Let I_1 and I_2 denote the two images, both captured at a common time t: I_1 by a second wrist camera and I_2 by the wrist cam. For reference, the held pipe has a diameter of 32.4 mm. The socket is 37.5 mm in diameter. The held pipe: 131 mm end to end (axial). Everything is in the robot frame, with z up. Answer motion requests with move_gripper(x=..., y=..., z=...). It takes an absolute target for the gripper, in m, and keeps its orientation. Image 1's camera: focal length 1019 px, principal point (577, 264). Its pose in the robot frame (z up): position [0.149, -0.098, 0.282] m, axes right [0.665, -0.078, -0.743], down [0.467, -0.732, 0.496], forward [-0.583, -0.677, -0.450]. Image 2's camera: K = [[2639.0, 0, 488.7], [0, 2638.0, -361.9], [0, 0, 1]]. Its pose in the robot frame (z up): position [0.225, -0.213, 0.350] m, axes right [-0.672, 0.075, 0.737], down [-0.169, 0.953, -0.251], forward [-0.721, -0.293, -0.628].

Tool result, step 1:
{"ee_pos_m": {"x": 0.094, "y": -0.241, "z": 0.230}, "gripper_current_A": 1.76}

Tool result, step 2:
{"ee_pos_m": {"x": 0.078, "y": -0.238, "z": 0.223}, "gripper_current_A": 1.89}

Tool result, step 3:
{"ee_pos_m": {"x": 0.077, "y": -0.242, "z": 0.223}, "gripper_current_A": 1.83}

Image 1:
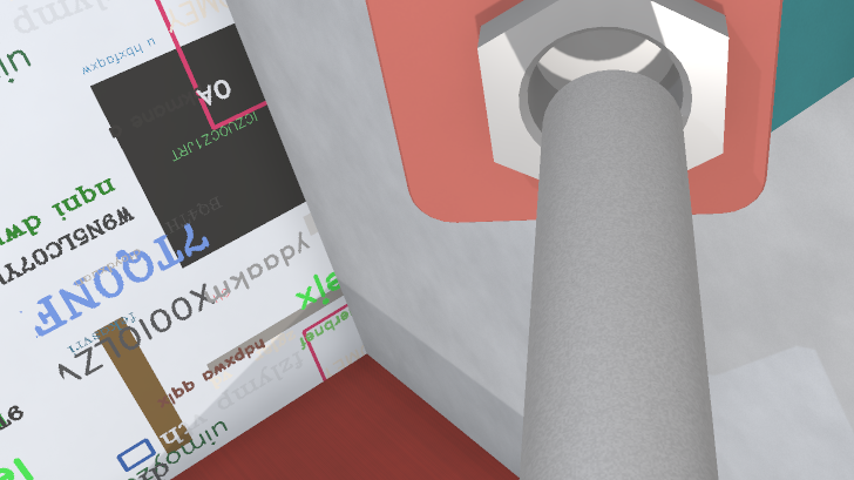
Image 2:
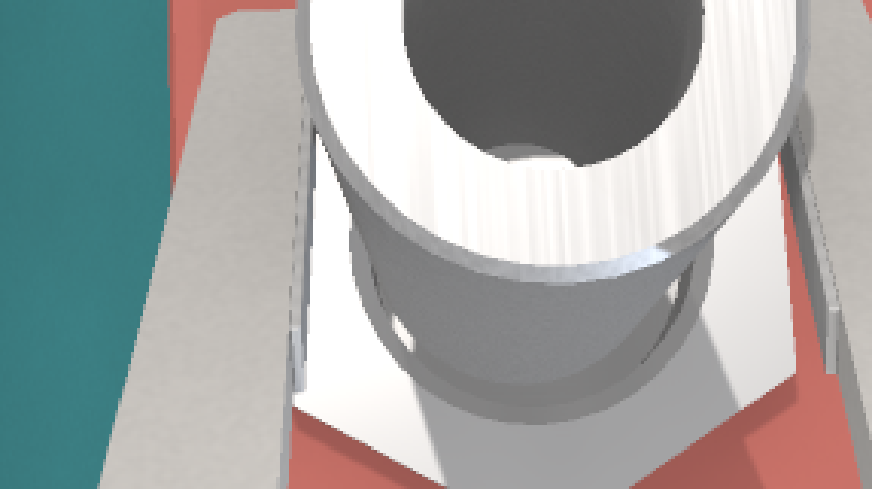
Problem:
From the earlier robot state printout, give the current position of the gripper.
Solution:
{"x": 0.077, "y": -0.242, "z": 0.223}

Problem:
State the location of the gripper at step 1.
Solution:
{"x": 0.094, "y": -0.241, "z": 0.230}

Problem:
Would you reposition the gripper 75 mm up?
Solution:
move_gripper(x=0.077, y=-0.242, z=0.298)

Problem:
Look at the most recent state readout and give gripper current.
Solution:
1.83 A
